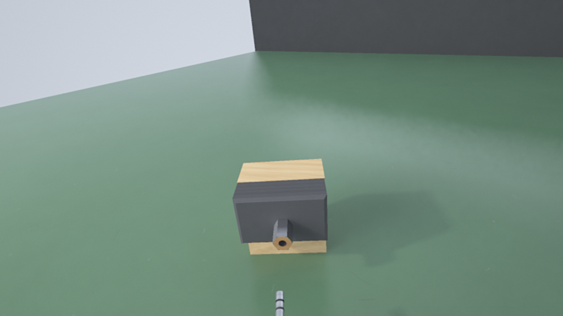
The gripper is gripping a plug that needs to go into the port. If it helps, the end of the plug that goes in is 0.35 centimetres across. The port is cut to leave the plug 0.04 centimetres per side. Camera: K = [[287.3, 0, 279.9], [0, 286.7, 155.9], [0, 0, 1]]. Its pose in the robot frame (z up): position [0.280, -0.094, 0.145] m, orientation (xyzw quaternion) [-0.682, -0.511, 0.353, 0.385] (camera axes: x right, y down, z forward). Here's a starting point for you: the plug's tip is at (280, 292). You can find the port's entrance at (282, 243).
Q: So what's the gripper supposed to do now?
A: Tilt the plug's rear end 2.7° to the left, pivoting on its tip. Move the plug 0.6 mm nearer to the camera. Then slide it straight in.

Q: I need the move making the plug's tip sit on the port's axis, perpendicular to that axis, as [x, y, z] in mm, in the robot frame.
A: [0.0, 0.0, 0.6]

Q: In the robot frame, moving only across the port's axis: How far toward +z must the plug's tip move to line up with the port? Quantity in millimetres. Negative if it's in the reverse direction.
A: 0.6

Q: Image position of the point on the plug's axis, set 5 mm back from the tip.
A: (279, 303)

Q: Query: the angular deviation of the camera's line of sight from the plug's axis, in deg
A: 52.4°

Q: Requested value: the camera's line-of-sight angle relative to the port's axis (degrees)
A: 44.2°

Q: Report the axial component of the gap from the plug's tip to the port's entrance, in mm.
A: 28.0 mm

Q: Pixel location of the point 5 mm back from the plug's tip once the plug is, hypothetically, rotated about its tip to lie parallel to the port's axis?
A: (279, 303)

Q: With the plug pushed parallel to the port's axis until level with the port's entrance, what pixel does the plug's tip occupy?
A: (282, 244)

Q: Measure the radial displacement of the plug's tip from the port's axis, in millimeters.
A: 0.6 mm
